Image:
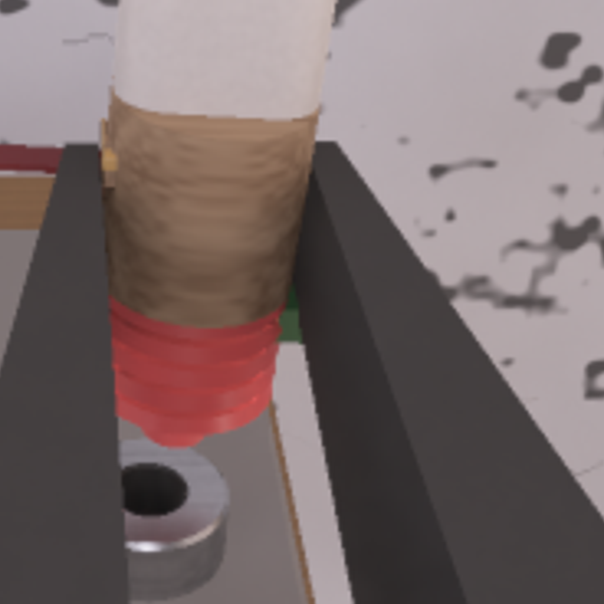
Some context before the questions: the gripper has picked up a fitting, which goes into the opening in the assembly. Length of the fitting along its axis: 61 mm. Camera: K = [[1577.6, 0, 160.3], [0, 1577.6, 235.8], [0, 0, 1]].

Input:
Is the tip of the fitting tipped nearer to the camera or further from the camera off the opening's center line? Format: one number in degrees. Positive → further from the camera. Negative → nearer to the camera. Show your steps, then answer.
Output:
If it were straight, the fitting would be seen about 50° from end-on
It's seen about 53° from end-on
Its back end leans 53 - 50 = 3° further from the camera, so its tip points nearer to the camera
=> -3
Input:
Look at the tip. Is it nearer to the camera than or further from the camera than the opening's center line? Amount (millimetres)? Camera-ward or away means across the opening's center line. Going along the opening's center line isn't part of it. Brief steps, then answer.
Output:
Tip at (173, 428), opening at (148, 489)
Gap along the axis ≈ 6.4 mm
Pushed straight in, it lands at (169, 486)
Its miss has a component of 3.8 px further from the camera
Scale that way ≈ 8.09 px/mm
Offset = 3.8 / 8.09 = 0.5 mm
=> further, 0.5 mm
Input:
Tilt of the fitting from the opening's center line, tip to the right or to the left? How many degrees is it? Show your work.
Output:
Tip at (173, 428)
30 mm back along its center line: (215, 98)
If it were straight, that would be at (197, 104)
The difference has a component of 17.0 px to the right
At about 13.93 px/mm, that's 17.0 / 13.93 = 1.2 mm
Its back end leans asin(1.2 / 30) = 2° that way, so its tip points to the left
=> left, 2°
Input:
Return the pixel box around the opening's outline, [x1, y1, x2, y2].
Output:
[112, 465, 184, 514]
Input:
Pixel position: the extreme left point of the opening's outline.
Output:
(112, 486)
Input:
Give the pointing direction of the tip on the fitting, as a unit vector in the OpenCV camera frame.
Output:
[-0.10, 0.86, 0.51]
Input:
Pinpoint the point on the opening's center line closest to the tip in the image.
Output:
(152, 430)
